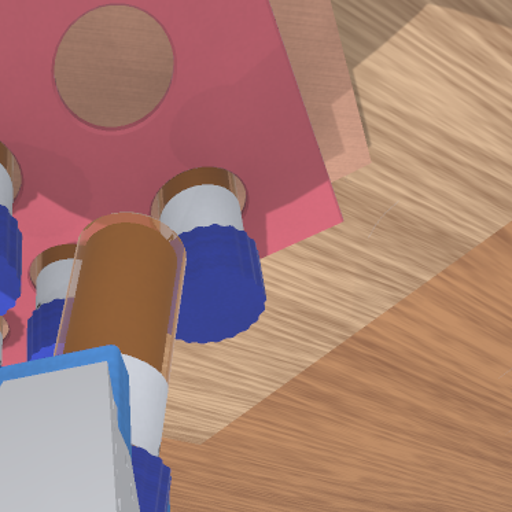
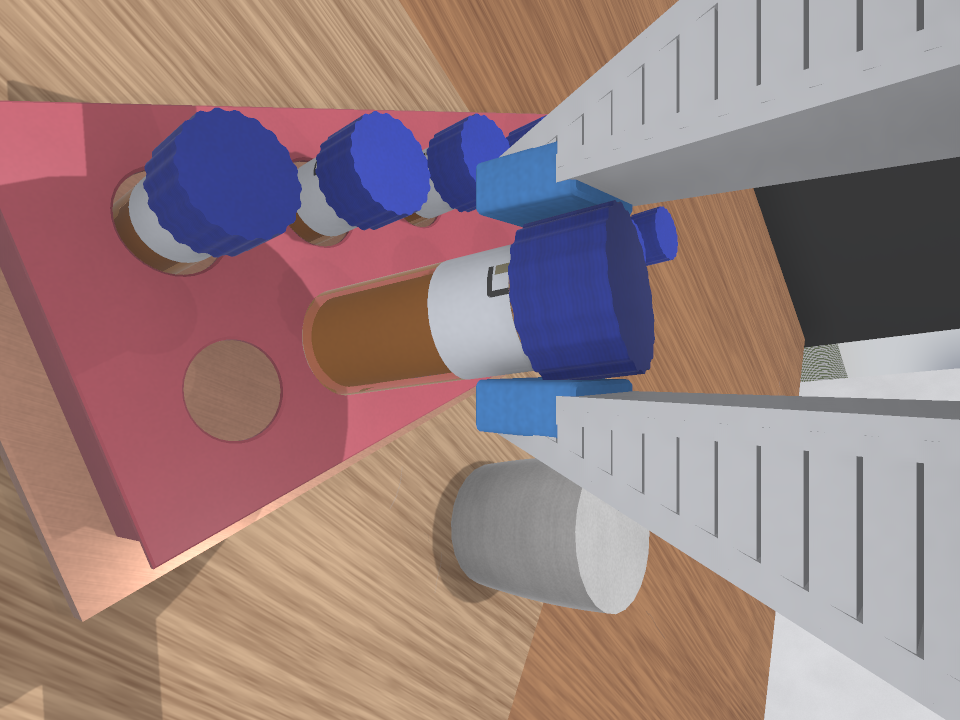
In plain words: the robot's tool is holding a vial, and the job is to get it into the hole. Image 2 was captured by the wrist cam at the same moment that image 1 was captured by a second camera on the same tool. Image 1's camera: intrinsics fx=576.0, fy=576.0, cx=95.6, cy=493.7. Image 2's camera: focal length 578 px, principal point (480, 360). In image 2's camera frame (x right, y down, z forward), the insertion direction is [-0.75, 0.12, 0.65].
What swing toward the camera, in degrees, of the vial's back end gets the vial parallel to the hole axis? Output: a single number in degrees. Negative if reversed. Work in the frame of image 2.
12

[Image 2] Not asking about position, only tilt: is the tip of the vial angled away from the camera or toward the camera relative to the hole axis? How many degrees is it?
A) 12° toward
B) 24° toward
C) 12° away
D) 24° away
A

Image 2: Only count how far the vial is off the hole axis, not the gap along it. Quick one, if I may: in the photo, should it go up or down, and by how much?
Down, 4.5 mm

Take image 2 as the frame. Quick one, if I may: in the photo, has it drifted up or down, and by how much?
Up, 4.5 mm
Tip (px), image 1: (132, 250)
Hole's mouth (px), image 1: (114, 76)
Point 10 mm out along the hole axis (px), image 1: (116, 115)
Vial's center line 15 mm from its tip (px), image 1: (117, 331)
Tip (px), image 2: (337, 343)
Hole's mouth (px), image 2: (237, 389)
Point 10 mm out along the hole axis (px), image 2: (263, 384)
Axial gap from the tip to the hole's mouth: 34.8 mm
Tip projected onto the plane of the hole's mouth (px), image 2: (235, 367)
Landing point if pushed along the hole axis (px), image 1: (121, 100)
